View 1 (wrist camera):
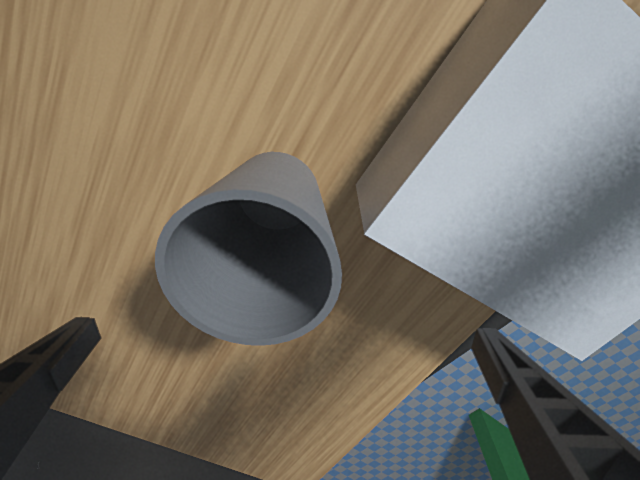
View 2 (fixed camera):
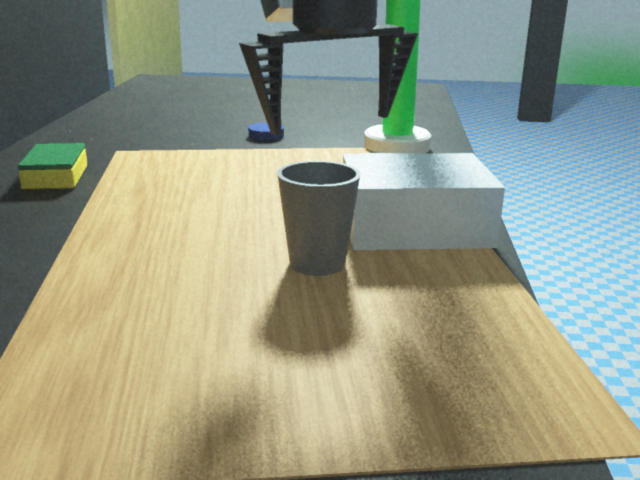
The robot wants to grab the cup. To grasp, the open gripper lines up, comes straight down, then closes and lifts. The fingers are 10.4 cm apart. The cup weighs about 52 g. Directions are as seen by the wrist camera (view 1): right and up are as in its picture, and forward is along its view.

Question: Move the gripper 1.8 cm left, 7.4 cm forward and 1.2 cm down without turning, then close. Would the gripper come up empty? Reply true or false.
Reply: true

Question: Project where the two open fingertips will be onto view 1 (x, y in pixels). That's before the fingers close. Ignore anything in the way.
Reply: (153, 315) and (370, 321)
